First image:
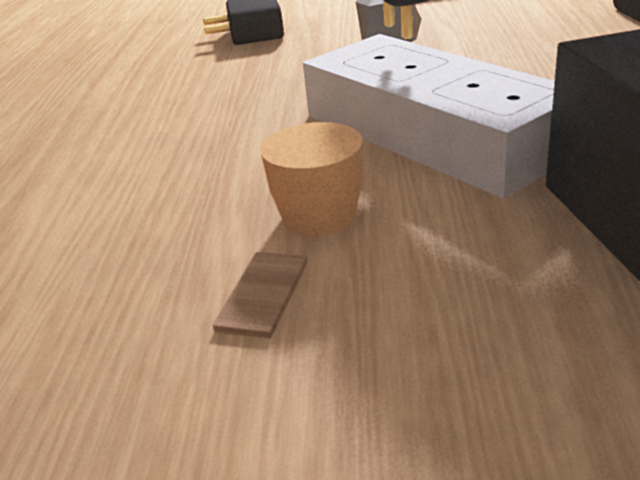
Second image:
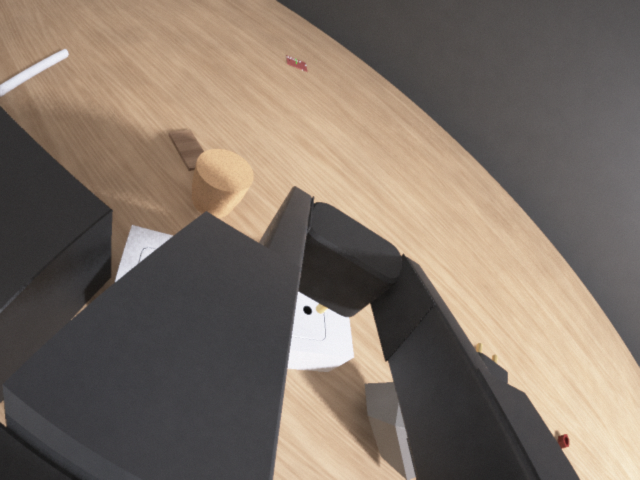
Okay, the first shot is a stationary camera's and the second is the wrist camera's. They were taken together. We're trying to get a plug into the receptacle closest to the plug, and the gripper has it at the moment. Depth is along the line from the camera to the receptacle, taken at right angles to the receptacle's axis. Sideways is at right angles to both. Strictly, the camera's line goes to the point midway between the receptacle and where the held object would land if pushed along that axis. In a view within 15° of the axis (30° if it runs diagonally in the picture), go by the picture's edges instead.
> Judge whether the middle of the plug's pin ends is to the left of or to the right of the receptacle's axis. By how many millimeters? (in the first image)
1.9 mm right
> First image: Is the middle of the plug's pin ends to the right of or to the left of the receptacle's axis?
Right
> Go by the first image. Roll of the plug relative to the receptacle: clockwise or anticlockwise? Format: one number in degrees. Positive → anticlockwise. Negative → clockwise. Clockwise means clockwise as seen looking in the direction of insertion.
-21
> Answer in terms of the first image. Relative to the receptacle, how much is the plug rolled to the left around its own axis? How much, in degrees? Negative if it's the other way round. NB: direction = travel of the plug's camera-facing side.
+21
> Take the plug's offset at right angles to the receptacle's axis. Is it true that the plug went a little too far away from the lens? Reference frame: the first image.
Yes
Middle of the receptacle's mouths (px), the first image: (394, 62)
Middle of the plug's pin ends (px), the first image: (398, 31)
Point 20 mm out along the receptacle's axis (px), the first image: (392, 14)
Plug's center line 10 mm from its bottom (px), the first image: (397, 6)
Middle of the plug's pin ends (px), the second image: (300, 299)
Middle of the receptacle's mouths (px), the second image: (289, 306)
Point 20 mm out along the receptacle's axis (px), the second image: (308, 286)
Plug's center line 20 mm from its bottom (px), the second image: (322, 277)
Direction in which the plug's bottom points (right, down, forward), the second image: [-0.47, 0.57, 0.68]
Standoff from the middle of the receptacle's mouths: 12.5 mm
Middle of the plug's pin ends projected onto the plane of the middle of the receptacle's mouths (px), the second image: (289, 311)
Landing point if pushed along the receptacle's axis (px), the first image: (399, 60)
